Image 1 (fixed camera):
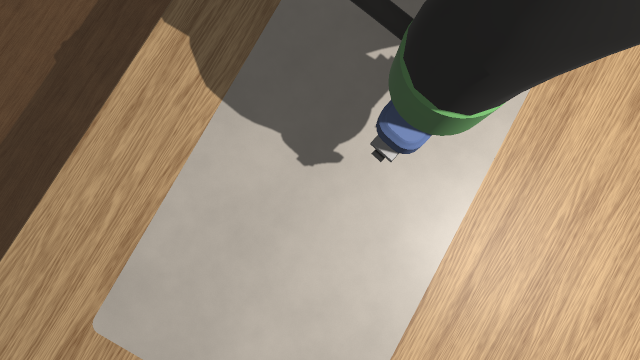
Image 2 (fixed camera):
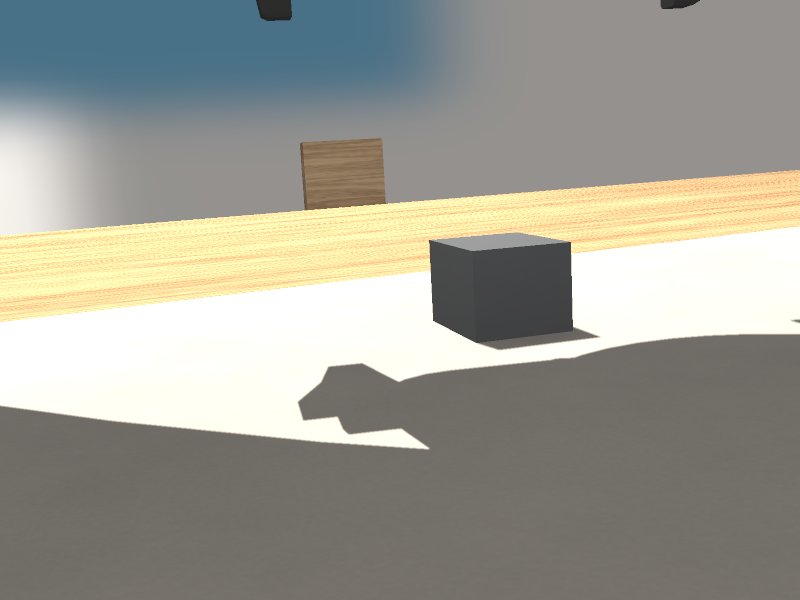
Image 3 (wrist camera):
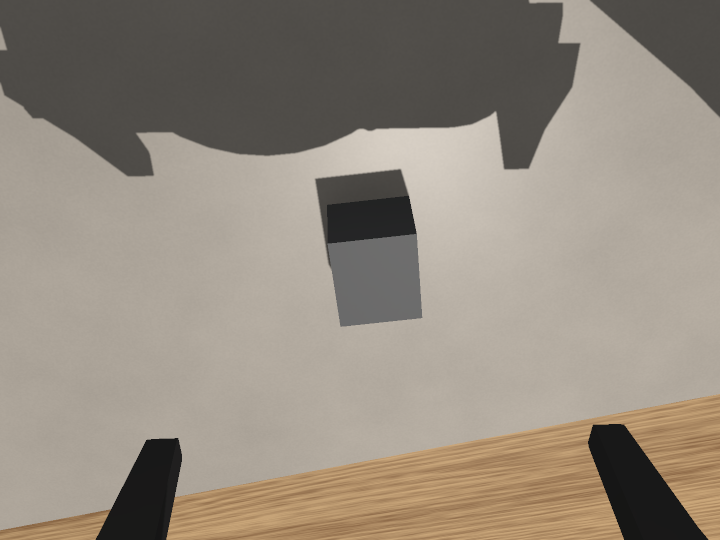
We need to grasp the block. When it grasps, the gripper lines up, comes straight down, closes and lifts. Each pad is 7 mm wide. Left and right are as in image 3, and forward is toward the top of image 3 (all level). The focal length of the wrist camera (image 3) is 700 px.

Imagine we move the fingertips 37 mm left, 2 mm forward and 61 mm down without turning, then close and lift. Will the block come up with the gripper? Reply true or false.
false

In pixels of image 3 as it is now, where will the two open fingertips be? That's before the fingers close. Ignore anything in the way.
(79, 268) and (390, 260)
